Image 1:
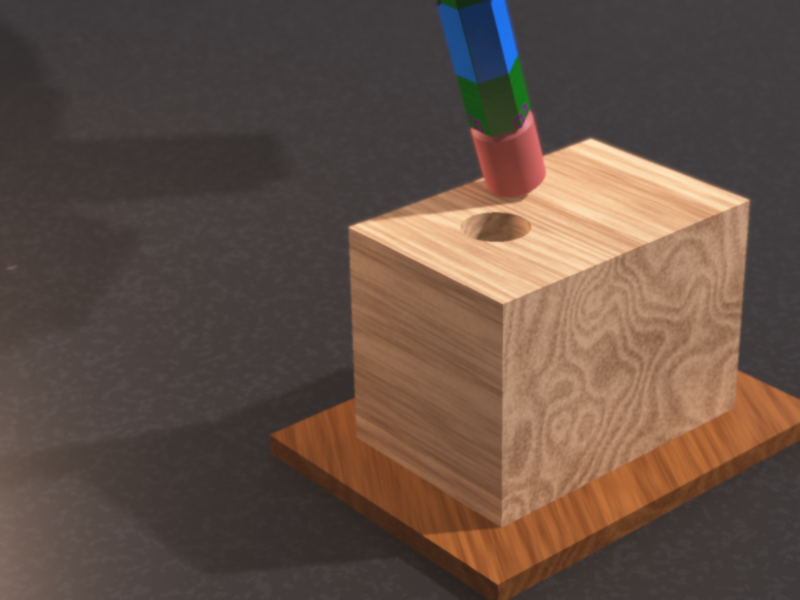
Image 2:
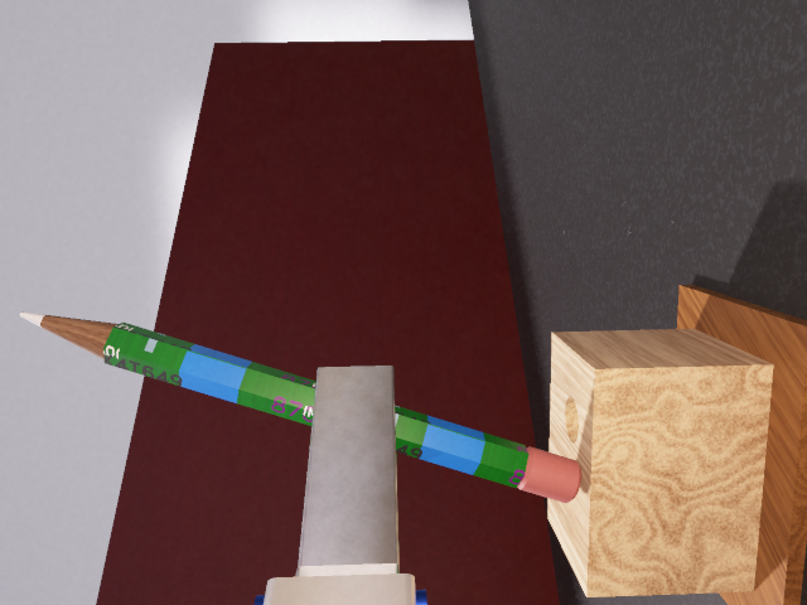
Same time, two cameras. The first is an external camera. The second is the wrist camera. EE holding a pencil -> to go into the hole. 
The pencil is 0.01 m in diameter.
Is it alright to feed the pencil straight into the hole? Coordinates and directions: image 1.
Not yet. Tilt the pencil's tail end 12 degrees to the right and 15 degrees away from the viewer, pivoting on its leading end. Shift the pencil 3 mm to the left and 14 mm toward the viewer. Then push it straight in.
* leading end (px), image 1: [516, 181]
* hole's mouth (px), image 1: [495, 226]
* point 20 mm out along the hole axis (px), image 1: [496, 106]
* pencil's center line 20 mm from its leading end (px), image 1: [491, 82]
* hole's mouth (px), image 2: [571, 419]
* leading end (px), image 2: [574, 482]
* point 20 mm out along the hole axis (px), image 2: [488, 421]
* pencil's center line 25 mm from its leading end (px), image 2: [471, 451]
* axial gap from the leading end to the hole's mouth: 1 mm
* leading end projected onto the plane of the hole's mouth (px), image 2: [580, 482]
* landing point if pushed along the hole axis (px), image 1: [516, 189]

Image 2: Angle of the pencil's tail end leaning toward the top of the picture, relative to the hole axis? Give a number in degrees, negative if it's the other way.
18

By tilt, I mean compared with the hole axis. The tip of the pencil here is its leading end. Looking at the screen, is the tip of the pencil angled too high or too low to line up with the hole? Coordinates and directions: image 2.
Too low
